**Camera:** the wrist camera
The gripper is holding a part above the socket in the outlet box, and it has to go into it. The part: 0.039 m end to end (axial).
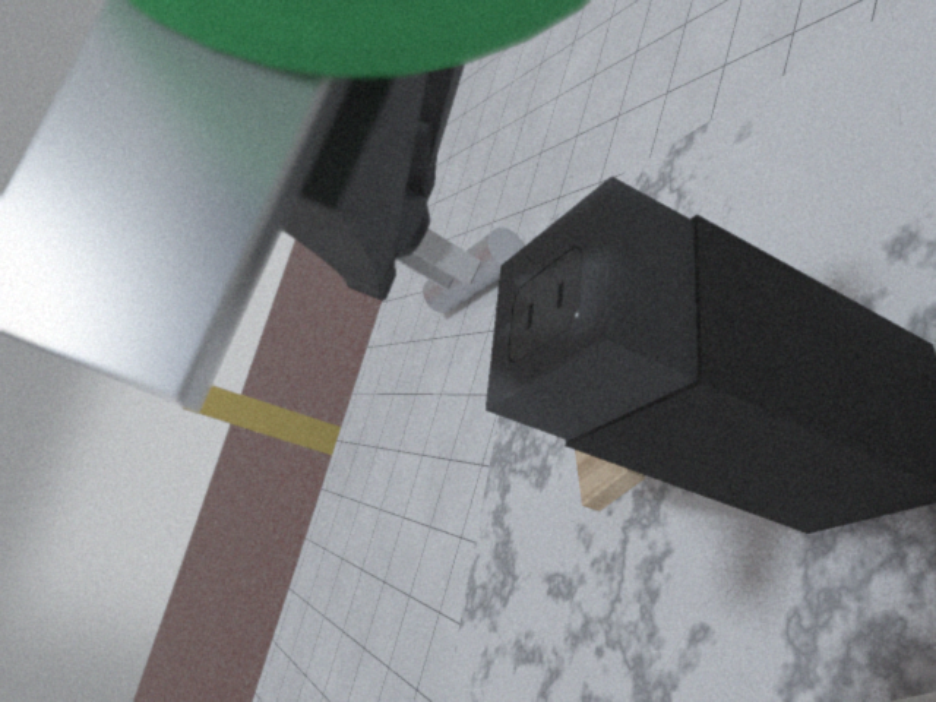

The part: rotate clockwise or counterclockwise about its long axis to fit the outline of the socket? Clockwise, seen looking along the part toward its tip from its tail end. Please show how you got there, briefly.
Across its tip, its midline runs from (458, 288) to (469, 265)
Matched to the socket, that would run from (460, 286) to (466, 266)
So it's rolled about 23° clockwise
=> Counterclockwise
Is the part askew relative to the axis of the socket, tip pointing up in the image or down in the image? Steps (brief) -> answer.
Tip at (463, 276)
10 mm back along its center line: (428, 255)
If it were straight, that would be at (427, 260)
The difference has a component of 5.4 px up in the image
At about 4.33 px/mm, that's 5.4 / 4.33 = 1.2 mm
Its tail end leans asin(1.2 / 10) = 7° that way, so its tip points down in the image
=> Down
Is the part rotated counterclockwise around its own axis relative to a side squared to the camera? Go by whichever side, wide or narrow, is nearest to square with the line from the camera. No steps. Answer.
Yes
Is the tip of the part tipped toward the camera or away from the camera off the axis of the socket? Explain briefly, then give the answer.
If it were straight, the part would be seen about 68° from end-on
It's seen about 72° from end-on
Its tail end leans 72 - 68 = 4° away from the camera, so its tip points toward the camera
=> Toward
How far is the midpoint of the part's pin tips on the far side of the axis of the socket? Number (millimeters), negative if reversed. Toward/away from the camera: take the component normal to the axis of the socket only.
-0.7
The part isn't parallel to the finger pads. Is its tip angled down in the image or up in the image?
Down
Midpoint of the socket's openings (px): (543, 305)
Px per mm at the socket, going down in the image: 4.0
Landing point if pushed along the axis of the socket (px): (542, 311)
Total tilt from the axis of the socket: 8°
